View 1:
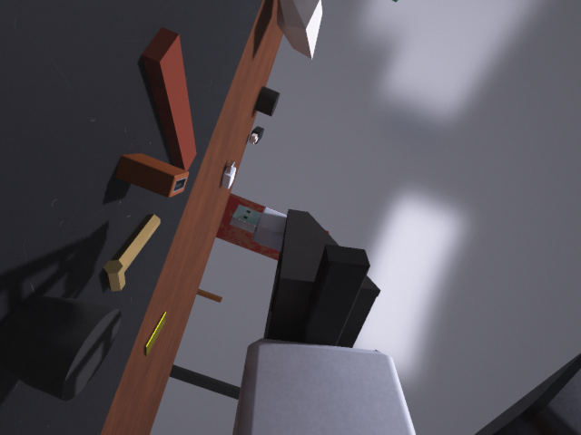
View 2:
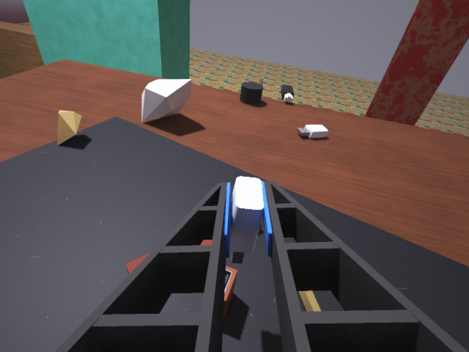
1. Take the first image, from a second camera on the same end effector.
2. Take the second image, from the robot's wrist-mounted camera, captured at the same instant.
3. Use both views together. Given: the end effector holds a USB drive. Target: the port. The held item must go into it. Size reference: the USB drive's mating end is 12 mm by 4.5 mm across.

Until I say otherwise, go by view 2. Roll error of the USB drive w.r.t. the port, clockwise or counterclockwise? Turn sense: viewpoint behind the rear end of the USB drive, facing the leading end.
Counterclockwise
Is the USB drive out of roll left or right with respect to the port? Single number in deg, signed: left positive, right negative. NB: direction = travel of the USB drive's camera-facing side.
-18
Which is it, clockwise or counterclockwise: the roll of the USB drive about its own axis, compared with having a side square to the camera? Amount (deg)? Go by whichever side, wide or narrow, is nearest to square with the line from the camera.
Counterclockwise, 9°
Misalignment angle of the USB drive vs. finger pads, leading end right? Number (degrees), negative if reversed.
-10
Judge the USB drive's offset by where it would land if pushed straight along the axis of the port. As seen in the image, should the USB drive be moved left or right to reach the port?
Left
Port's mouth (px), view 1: (179, 184)
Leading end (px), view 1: (234, 213)
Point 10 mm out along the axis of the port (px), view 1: (200, 192)
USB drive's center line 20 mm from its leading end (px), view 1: (274, 229)
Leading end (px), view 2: (236, 251)
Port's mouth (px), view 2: (223, 281)
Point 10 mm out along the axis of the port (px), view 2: (224, 270)
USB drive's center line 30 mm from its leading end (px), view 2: (247, 202)
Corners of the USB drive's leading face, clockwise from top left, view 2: (232, 239), (241, 240), (241, 264), (231, 263)
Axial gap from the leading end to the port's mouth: 27.5 mm
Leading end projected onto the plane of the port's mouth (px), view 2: (230, 283)
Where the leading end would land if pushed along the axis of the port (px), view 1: (177, 192)
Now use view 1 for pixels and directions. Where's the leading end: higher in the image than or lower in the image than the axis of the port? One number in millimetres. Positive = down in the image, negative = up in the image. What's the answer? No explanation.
3.6
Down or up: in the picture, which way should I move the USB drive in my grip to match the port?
up
